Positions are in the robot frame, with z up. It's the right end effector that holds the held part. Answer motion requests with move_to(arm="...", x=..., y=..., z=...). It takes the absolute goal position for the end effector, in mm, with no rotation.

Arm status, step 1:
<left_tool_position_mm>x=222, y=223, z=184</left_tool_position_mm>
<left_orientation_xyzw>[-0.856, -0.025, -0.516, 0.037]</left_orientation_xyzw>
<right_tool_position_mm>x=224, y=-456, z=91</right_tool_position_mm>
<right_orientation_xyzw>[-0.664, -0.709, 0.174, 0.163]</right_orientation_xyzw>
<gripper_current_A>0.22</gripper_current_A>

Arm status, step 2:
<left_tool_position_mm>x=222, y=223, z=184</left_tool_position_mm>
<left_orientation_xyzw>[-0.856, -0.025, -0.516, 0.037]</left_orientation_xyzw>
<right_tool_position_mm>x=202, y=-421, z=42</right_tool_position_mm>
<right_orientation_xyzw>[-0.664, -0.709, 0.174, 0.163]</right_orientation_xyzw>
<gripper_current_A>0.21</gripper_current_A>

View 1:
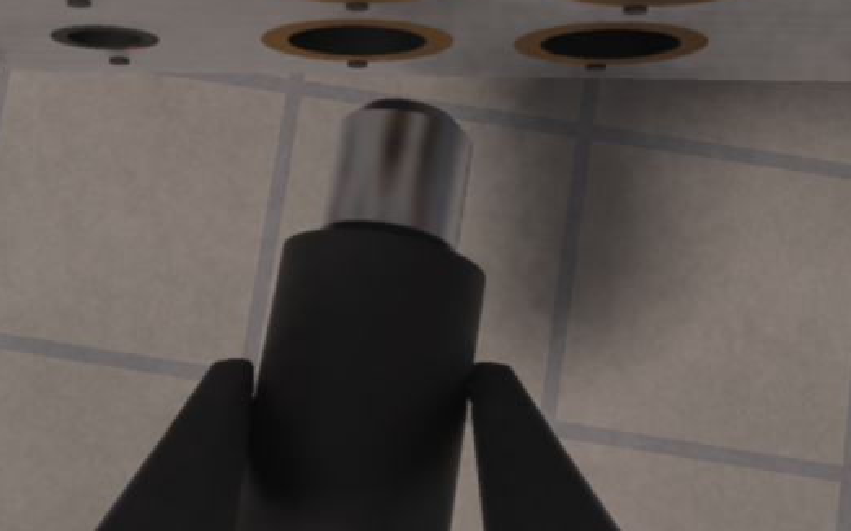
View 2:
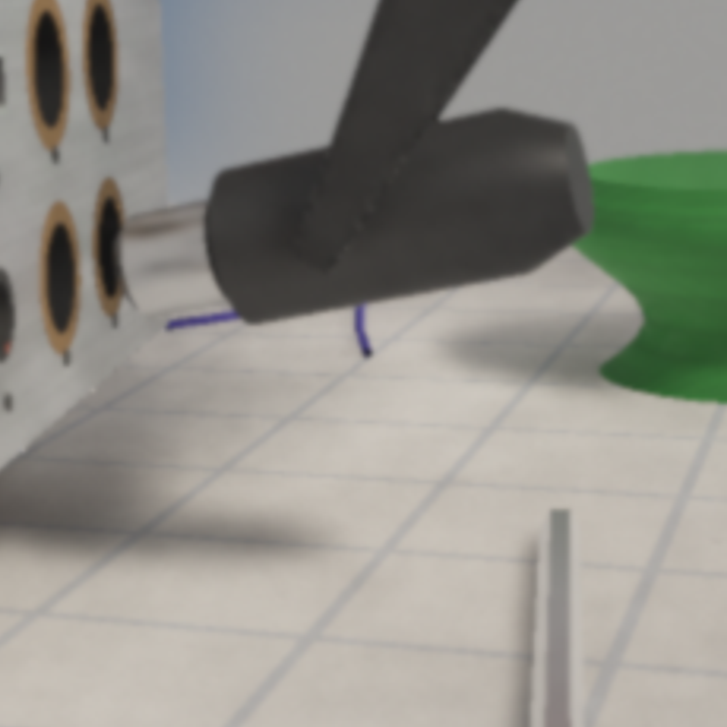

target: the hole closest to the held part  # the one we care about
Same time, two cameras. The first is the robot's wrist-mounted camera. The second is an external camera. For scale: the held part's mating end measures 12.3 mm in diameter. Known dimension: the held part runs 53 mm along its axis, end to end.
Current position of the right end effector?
x=202, y=-421, z=42
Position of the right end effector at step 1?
x=224, y=-456, z=91
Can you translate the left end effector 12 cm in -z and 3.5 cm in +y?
move_to(arm="left", x=222, y=258, z=64)
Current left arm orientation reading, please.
[-0.856, -0.025, -0.516, 0.037]
